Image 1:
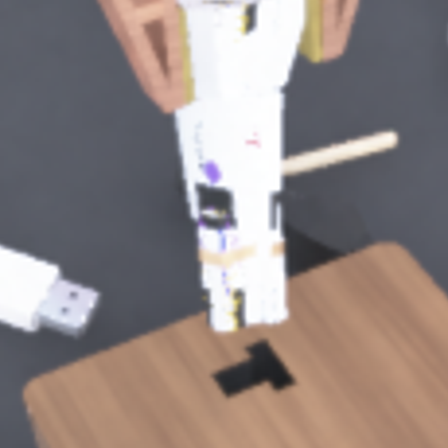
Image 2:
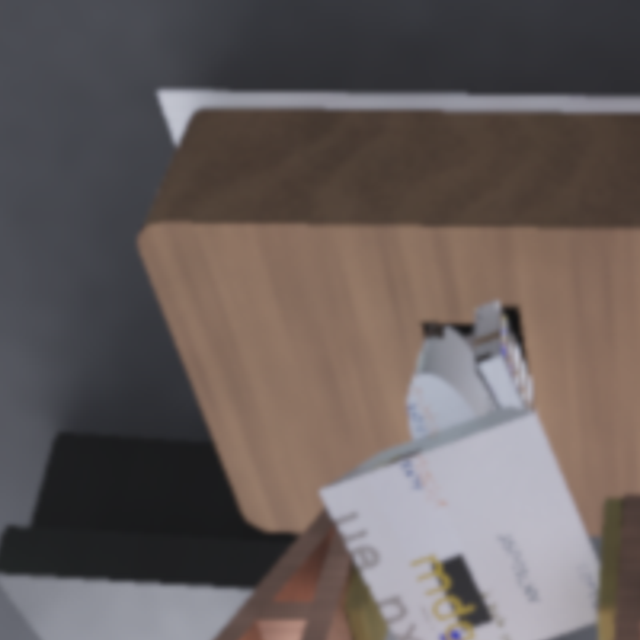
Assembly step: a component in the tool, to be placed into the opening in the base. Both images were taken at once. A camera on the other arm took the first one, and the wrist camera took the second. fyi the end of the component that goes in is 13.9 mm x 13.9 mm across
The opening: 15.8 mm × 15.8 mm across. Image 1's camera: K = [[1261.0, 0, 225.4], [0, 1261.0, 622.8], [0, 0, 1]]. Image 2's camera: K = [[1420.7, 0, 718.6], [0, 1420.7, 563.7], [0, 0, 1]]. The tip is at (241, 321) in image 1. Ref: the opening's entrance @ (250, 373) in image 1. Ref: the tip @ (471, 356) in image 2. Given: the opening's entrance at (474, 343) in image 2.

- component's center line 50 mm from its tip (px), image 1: (223, 76)
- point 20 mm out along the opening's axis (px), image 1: (245, 305)
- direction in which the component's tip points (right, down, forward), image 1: [0.08, 0.85, 0.53]
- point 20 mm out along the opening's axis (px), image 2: (458, 435)
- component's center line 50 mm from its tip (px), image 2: (474, 500)
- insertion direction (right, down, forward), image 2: [0.02, -0.78, 0.62]
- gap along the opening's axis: 9.7 mm
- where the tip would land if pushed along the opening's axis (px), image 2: (479, 313)
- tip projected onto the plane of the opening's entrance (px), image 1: (243, 353)
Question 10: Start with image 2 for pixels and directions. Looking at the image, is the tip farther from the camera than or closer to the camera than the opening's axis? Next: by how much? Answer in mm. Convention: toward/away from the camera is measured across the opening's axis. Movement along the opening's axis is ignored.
closer, 6.4 mm
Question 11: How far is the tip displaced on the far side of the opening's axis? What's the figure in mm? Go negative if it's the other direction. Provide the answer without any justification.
-6.4
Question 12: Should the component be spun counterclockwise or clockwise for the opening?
Clockwise
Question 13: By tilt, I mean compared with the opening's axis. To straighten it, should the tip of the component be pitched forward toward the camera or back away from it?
The tip should be pitched forward toward the camera.
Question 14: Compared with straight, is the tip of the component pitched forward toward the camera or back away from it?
The tip is pitched back away from the camera.
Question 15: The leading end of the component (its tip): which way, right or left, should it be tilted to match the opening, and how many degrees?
Right, 4°
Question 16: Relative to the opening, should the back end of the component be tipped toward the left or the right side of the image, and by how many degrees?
Toward the left side, 4 degrees
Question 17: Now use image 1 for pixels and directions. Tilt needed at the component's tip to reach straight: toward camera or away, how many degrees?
Away, 25°
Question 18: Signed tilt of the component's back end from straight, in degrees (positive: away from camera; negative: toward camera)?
+25°
